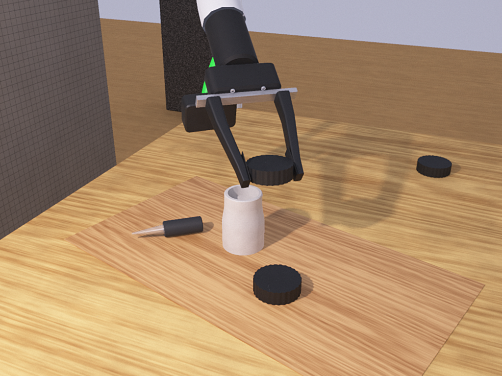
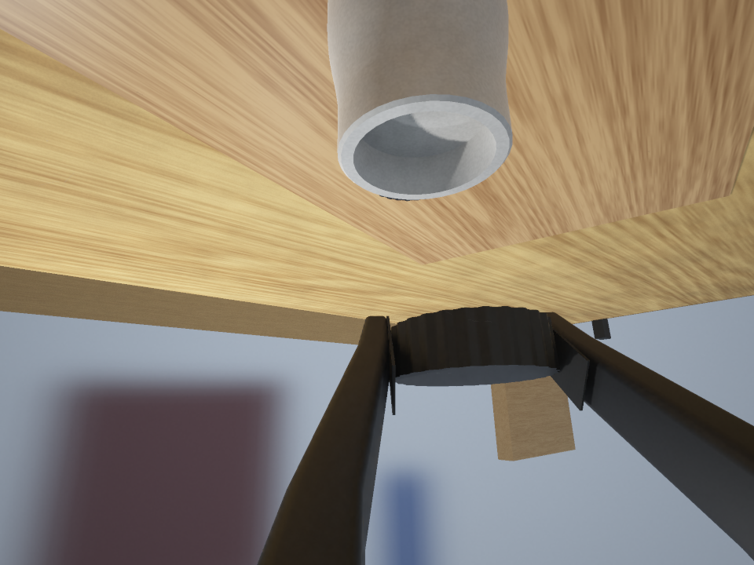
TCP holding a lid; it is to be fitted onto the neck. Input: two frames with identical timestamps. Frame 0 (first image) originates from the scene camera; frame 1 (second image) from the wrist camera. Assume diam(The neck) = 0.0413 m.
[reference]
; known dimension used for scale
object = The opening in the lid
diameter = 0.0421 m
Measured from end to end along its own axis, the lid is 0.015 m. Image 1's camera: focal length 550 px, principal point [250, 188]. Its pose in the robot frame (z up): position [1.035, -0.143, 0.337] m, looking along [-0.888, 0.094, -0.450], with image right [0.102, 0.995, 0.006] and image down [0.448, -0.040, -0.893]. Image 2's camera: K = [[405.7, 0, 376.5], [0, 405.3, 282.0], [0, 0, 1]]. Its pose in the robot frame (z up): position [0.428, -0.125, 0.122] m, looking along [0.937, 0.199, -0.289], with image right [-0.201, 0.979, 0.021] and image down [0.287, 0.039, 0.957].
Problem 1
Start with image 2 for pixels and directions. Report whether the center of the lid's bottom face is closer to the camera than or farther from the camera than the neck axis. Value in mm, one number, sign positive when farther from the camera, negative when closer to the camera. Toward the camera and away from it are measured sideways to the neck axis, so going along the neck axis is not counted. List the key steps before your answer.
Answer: Image 2: leading end at [467, 328], neck at [423, 159]
Image 1: leading end at [269, 176], neck at [243, 192]
Let g be the gap along the axis, d the offset away from image 2's camera, and s the offset to the right in image 2
s ≈ 8.2 mm
In image 2 it looks 50.9 mm out along the axis: 0.84 g + 0.55 d - 0.03 s = 50.9
In image 1 it looks 15.9 mm out along the axis: 0.89 g - 0.4 d + 0.21 s = 15.9
Solving: g = 34.2 mm, d = 40.7 mm
Answer: 40.7
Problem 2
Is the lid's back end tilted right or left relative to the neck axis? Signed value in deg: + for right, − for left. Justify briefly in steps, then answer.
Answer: Leading end at [467, 328]
10 mm back along its center line: [470, 361]
If it were straight, that would be at [470, 361]
The difference has a component of 0.7 px right
At about 3.42 px/mm, that's 0.7 / 3.42 = 0.2 mm
Its back end leans asin(0.2 / 10) = 1° that way, so its leading end points left
Answer: 1
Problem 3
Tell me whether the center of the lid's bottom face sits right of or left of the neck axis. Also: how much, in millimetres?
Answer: right, 8.2 mm
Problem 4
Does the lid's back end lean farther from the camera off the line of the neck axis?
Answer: no
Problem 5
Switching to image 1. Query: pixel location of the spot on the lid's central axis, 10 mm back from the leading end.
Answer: [269, 167]
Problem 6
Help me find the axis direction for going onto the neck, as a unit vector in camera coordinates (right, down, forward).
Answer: [-0.01, 0.89, 0.45]
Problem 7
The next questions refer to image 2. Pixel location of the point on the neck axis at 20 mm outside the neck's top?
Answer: [428, 236]
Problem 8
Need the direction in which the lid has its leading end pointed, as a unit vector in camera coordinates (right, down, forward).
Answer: [-0.03, -0.94, 0.35]
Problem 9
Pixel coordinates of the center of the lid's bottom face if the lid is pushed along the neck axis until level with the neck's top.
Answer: [458, 225]
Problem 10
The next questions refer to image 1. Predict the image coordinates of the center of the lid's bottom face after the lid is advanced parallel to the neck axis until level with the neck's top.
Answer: [268, 206]
